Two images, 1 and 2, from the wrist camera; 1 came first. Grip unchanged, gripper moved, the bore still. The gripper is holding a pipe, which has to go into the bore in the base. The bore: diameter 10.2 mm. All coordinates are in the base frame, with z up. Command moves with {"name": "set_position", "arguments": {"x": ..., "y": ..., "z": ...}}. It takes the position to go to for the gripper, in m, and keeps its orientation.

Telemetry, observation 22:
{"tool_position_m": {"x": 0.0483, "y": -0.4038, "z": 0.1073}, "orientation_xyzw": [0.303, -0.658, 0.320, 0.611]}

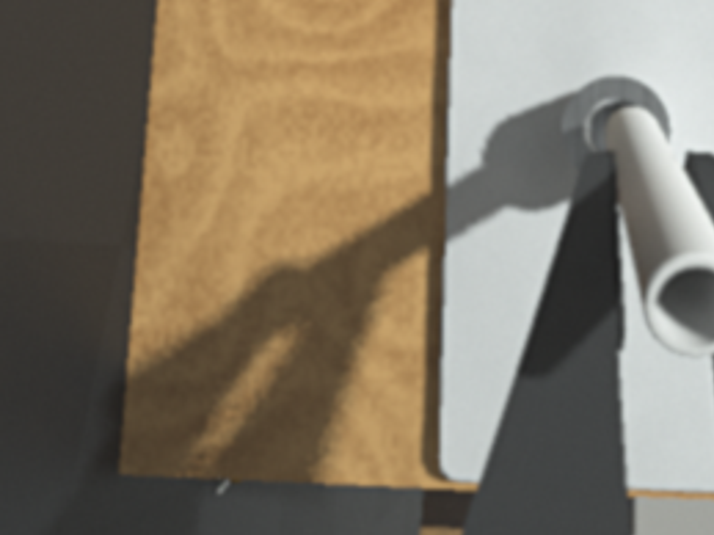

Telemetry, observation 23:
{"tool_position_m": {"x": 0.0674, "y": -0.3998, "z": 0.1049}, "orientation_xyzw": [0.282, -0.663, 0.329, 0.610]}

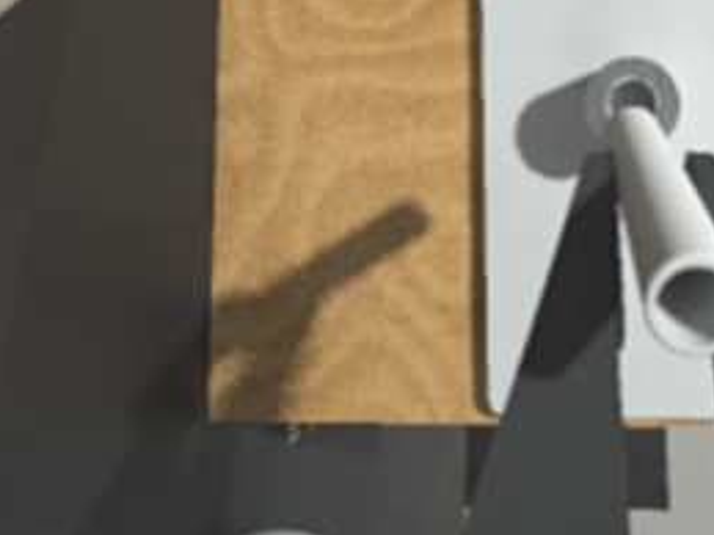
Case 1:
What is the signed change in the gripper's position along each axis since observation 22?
{"x": 0.0191, "y": 0.0040, "z": -0.0024}
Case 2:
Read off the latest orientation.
[0.282, -0.663, 0.329, 0.610]
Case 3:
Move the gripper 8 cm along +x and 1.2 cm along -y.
{"name": "set_position", "arguments": {"x": 0.1474, "y": -0.4118, "z": 0.1049}}
